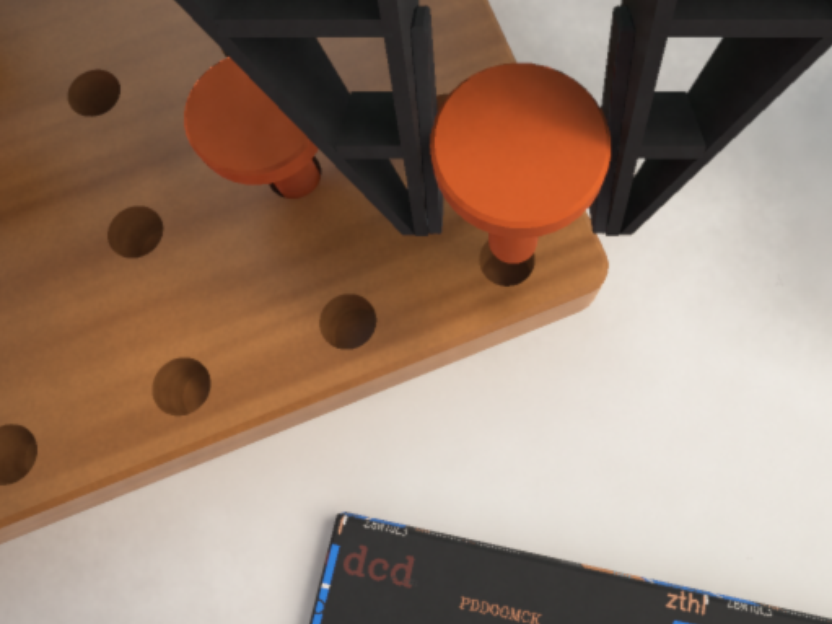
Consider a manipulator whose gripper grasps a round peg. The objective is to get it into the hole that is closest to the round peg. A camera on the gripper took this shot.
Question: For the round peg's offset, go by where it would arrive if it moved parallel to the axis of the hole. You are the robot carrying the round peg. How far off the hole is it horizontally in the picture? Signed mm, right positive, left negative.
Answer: +0.7 mm
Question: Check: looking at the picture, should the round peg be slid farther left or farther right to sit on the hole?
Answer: Farther left
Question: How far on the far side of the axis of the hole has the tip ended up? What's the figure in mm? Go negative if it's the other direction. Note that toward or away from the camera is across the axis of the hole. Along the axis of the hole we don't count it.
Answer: 0.2
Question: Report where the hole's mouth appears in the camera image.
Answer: [507, 259]
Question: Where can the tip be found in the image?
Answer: [513, 240]
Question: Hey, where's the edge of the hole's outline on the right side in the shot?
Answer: [535, 261]
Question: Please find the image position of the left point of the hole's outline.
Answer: [479, 257]
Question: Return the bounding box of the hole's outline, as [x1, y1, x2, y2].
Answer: [479, 232, 535, 286]
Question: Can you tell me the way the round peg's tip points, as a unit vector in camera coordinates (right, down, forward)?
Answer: [0.00, 0.24, 0.97]
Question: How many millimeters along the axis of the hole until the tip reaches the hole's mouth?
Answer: 8.9 mm
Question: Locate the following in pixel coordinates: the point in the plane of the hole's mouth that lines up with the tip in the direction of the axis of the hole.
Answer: [511, 258]
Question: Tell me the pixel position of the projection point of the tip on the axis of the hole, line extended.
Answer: [508, 241]
